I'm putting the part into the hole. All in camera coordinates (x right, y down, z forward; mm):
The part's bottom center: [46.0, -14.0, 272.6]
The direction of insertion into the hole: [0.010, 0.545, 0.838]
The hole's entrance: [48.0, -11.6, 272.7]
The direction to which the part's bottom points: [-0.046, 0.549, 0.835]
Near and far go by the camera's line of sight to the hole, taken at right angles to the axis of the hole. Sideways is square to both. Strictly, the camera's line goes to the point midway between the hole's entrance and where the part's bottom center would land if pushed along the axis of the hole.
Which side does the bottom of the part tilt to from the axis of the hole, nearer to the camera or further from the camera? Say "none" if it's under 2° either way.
none
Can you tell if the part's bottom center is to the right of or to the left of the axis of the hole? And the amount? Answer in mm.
left, 2.5 mm
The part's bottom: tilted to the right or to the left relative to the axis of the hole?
left
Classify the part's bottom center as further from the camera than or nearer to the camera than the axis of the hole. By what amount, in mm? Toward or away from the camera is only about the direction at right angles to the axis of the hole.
further, 1.3 mm
